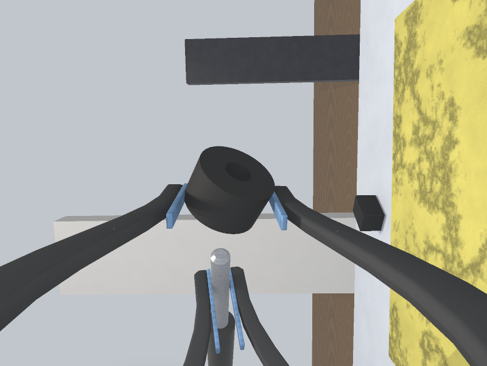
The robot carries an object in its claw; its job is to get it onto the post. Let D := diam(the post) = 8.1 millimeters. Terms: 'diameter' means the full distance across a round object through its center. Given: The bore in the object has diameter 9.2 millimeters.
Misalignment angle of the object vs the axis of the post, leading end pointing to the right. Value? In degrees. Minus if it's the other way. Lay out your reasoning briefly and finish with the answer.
Leading end at [220, 205]
10 mm back along its center line: [231, 183]
If it were straight, that would be at [220, 184]
The difference has a component of 11.5 px to the right
At about 3.08 px/mm, that's 11.5 / 3.08 = 3.7 mm
Its tail end leans asin(3.7 / 10) = 22° that way, so its leading end points to the left
Answer: -22
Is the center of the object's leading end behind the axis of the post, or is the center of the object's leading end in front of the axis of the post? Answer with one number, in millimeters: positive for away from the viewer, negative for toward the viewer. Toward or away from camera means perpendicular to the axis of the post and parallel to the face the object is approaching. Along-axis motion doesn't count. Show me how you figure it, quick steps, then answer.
Leading end at [220, 205], post at [220, 254]
Gap along the axis ≈ 31.2 mm
Pushed straight on, it lands at [220, 258]
Its miss has a component of 4.1 px toward the viewer
Scale that way ≈ 2.09 px/mm
Offset = 4.1 / 2.09 = 2.0 mm
Answer: -2.0
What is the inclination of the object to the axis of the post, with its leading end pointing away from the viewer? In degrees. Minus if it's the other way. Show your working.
Leading end at [220, 205]
10 mm back along its center line: [231, 183]
If it were straight, that would be at [220, 184]
The difference has a component of 2.4 px away from the viewer
At about 2.16 px/mm, that's 2.4 / 2.16 = 1.1 mm
Its tail end leans asin(1.1 / 10) = 6° that way, so its leading end points toward the viewer
Answer: -6
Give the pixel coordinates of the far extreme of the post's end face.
[220, 249]
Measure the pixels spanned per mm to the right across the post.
2.5
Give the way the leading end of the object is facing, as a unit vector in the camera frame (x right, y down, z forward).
[-0.40, 0.73, 0.55]
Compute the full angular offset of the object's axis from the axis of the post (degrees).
23
